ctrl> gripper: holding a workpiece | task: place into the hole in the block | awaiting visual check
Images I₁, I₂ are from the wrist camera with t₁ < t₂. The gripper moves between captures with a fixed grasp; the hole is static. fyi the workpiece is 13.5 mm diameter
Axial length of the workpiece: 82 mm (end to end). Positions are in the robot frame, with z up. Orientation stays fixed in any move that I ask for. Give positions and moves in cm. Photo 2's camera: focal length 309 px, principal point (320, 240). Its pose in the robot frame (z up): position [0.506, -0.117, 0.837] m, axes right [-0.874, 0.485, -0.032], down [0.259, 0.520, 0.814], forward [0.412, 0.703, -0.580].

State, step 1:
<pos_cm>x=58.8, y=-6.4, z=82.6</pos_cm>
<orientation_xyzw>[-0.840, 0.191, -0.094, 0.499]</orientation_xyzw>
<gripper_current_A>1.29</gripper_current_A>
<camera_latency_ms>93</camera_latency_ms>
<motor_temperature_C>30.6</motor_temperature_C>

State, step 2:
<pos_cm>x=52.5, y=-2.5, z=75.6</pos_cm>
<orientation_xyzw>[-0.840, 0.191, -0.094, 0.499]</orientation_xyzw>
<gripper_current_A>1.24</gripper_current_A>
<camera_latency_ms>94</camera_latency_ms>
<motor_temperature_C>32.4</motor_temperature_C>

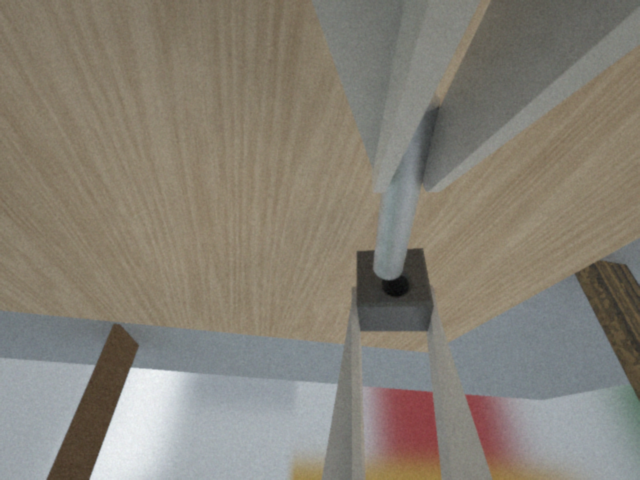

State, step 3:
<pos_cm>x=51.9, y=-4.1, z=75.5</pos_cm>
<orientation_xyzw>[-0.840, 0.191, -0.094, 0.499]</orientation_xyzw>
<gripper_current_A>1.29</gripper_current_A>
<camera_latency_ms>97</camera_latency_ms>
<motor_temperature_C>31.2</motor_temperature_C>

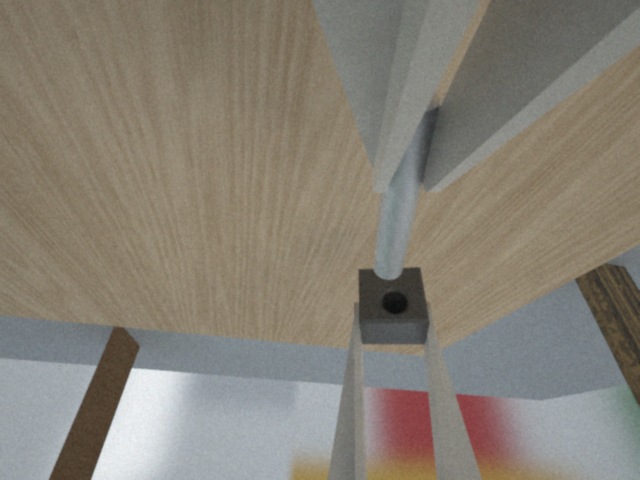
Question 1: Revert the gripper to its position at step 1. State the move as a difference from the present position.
x=6.9, y=-2.3, z=7.1
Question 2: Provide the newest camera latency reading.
97 ms
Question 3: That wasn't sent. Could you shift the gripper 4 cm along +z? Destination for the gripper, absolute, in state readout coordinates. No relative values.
x=51.9, y=-4.1, z=79.5
